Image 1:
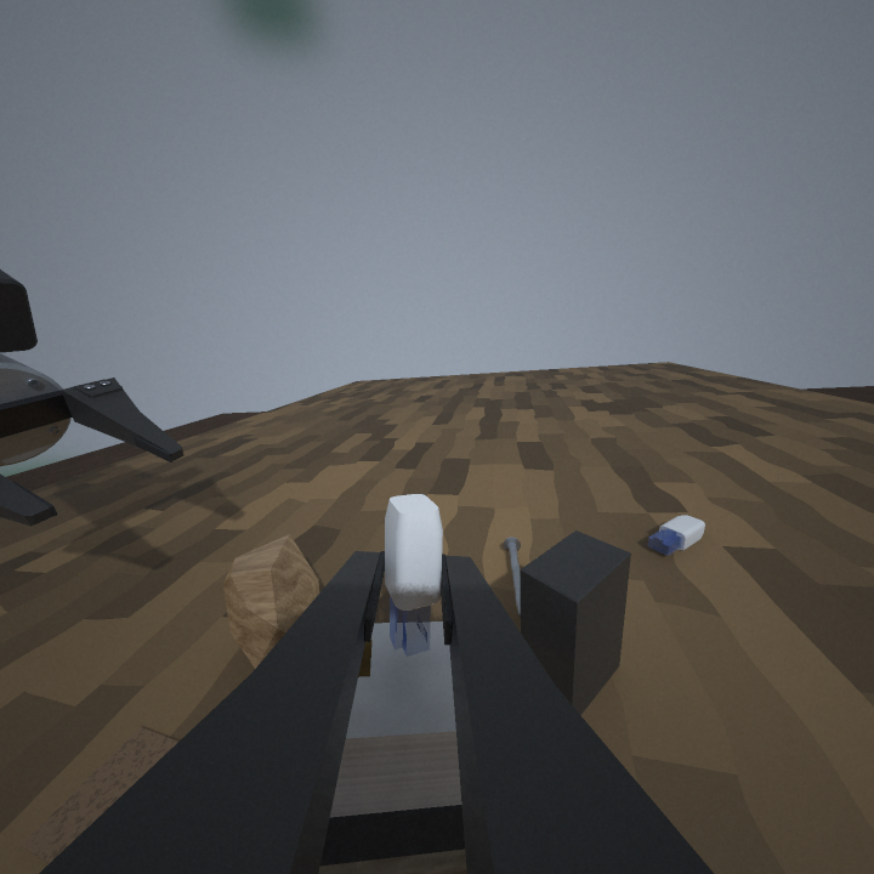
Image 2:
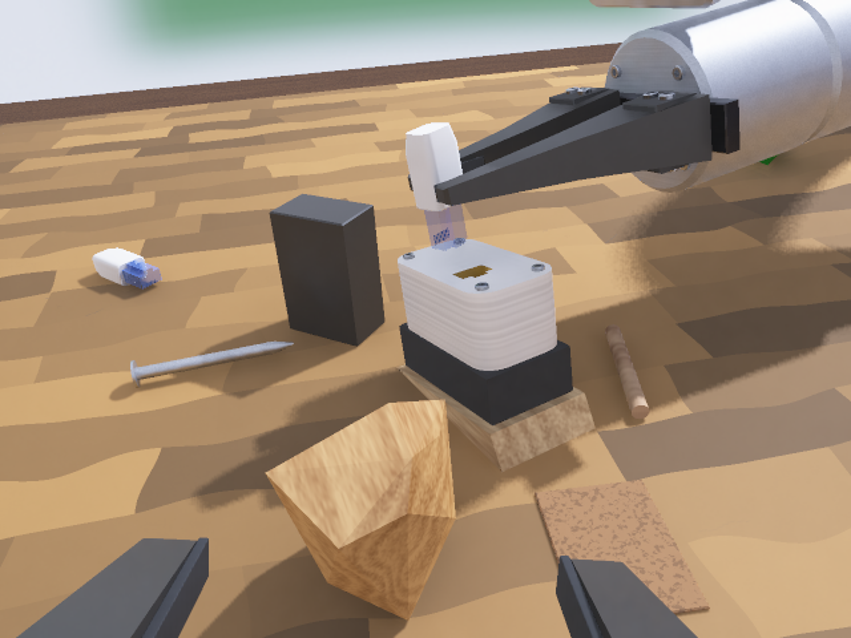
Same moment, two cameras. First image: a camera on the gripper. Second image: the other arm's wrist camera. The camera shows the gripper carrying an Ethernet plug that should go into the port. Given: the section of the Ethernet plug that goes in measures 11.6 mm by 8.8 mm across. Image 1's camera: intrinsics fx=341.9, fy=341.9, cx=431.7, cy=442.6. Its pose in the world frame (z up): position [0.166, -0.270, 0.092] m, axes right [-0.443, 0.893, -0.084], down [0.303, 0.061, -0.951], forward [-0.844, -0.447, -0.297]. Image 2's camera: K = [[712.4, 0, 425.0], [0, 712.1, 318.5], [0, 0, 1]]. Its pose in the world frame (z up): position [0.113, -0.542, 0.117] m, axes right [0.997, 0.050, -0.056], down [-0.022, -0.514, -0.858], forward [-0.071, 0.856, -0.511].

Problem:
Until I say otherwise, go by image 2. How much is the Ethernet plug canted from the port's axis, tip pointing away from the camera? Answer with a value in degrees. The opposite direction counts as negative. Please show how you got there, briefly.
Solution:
If it were straight, the Ethernet plug would be seen about 74° from end-on
It's seen about 69° from end-on
Its back end leans 74 - 69 = 5° towards the camera, so its tip points away from the camera
So: 5

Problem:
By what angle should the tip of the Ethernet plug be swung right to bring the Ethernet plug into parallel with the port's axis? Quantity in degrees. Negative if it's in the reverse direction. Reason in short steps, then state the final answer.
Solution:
Tip at (449, 243)
30 mm back along its center line: (433, 159)
If it were straight, that would be at (438, 157)
The difference has a component of 4.9 px left
At about 3.02 px/mm, that's 4.9 / 3.02 = 1.6 mm
Its back end leans asin(1.6 / 30) = 3° that way, so its tip points right
So: -3

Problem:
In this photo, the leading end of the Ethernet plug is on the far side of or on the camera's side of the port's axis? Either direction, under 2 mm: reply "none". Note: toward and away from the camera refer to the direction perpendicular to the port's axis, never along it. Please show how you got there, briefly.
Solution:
Image 2: tip at (449, 243), port at (472, 271)
Image 1: tip at (411, 638), port at (358, 657)
Let g be the gap along the axis, d the offset away from image 2's camera, and s the offset to the right in image 2
s ≈ -6.4 mm
In image 2 it looks 10.8 mm out along the axis: 0.95 g + 0.32 d = 10.8
In image 1 it looks 14.4 mm across the axis (right is positive): 0.84 d - 0.55 s = 14.4
Solving: g = 7.0 mm, d = 13.0 mm
So: far side

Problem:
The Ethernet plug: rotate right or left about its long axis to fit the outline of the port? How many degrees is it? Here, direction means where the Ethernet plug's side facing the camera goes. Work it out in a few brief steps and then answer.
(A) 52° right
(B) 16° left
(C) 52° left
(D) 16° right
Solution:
Across its tip, its midline runs from (438, 249) to (460, 237)
Matched to the port, that would run from (435, 249) to (463, 237)
So it's rolled about 16° right
So: B
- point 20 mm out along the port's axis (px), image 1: (360, 598)
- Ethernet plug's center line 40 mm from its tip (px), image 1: (413, 504)
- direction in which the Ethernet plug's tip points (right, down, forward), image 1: [-0.03, 0.98, 0.20]
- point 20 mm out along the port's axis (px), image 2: (465, 213)
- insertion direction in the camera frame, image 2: [0.14, 0.92, 0.38]
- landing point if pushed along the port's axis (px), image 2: (452, 262)
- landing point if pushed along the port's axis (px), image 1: (409, 657)

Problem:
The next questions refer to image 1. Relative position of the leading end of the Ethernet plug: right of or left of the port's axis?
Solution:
right

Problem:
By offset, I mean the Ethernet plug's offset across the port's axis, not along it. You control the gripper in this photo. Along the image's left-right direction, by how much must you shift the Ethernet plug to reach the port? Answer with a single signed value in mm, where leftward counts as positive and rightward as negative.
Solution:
+14.5 mm
